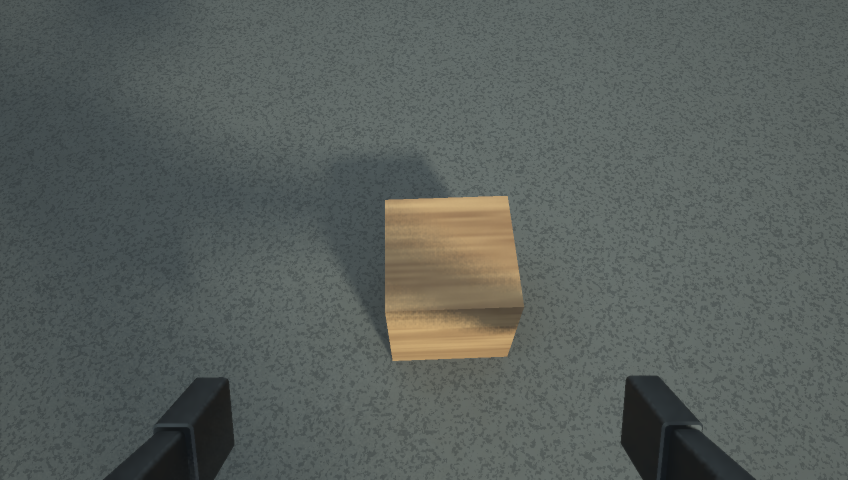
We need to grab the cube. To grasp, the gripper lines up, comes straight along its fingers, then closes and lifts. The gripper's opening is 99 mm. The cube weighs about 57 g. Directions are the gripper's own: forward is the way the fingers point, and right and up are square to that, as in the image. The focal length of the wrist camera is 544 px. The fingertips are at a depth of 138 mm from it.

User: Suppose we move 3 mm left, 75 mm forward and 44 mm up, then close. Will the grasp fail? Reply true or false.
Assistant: false
